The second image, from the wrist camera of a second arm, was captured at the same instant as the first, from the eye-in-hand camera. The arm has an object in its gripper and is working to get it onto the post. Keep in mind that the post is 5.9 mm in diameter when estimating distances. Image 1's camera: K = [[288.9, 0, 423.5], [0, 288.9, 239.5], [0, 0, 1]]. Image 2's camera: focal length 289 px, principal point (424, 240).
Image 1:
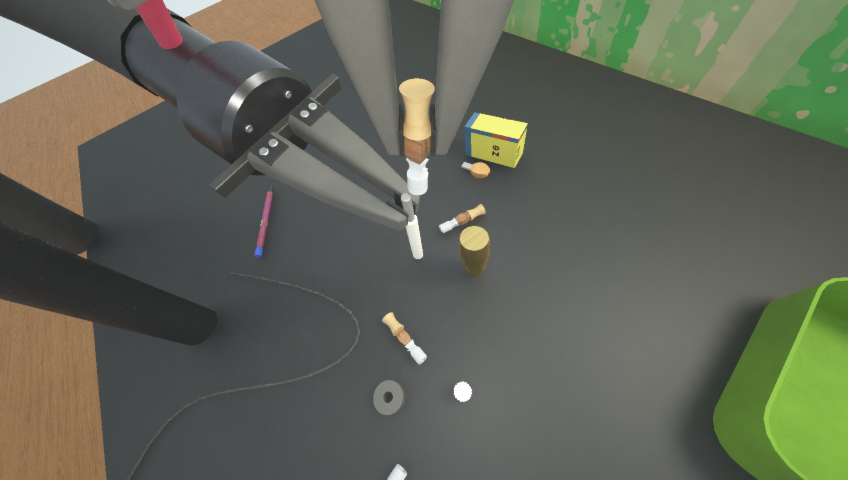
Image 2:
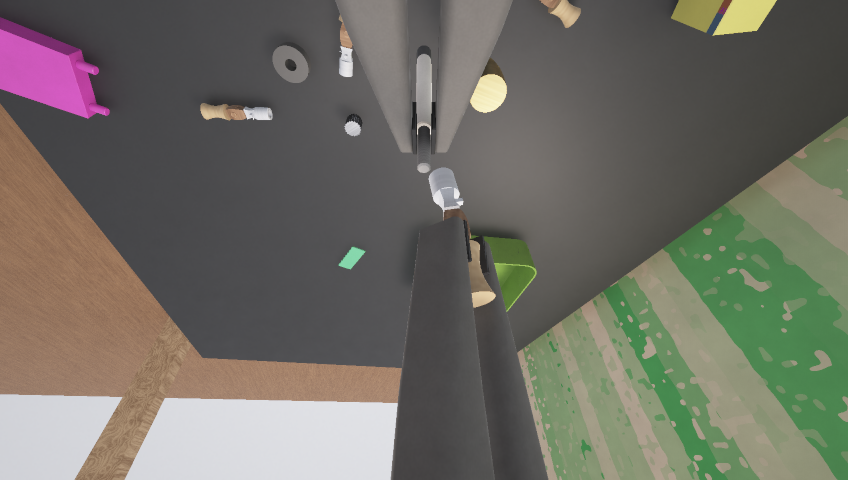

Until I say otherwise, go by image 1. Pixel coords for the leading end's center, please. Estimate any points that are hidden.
(417, 188)

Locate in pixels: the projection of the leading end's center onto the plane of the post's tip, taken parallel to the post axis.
(417, 189)

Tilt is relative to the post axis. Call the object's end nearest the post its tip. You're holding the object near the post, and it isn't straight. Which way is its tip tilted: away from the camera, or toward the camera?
toward

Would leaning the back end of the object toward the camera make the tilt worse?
No

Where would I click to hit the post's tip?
(405, 196)

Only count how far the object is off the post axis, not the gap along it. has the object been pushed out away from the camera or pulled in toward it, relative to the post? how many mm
pushed out away from the camera, 3.3 mm

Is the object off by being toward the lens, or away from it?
Away from the lens, 3.3 mm.

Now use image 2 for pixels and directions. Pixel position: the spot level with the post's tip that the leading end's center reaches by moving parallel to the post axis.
(440, 174)

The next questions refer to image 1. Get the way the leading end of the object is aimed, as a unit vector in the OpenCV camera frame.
[-0.02, 0.53, 0.85]

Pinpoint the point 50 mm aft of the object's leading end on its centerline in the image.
(417, 107)

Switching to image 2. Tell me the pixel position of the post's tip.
(424, 169)

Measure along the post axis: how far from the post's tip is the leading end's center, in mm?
1.4 mm

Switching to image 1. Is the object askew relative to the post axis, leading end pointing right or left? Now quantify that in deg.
left, 5.5 degrees

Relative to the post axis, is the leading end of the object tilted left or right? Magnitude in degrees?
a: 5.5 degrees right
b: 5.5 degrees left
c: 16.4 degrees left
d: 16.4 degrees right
b

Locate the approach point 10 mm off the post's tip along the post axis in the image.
(403, 186)

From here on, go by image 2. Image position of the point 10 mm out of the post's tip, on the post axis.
(424, 186)

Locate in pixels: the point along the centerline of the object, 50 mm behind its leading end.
(468, 278)

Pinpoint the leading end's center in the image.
(441, 176)
